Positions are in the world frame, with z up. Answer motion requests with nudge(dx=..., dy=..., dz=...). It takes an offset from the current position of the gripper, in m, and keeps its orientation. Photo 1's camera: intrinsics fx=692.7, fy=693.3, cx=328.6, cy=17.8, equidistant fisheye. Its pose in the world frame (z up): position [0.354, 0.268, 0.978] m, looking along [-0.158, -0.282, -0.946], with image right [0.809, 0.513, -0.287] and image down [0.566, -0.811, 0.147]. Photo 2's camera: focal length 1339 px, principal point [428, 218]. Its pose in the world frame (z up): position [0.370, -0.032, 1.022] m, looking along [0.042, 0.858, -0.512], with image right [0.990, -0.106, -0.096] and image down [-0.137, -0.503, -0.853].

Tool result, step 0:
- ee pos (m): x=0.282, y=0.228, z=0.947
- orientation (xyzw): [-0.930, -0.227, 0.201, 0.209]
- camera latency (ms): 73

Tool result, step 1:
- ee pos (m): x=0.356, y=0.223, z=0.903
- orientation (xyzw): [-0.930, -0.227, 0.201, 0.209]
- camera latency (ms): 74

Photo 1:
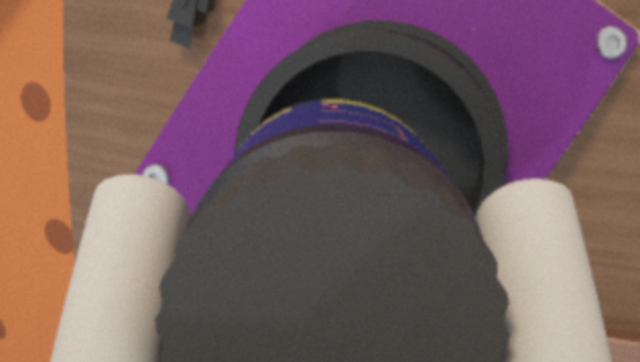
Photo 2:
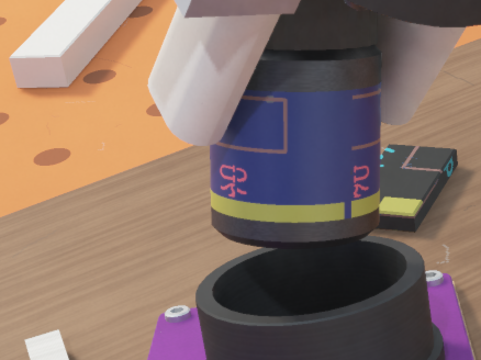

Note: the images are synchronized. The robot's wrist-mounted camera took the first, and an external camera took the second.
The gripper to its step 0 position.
nudge(dx=-0.074, dy=0.005, dz=0.044)

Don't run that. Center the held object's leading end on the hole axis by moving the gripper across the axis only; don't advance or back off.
nudge(dx=0.001, dy=0.005, dz=-0.001)
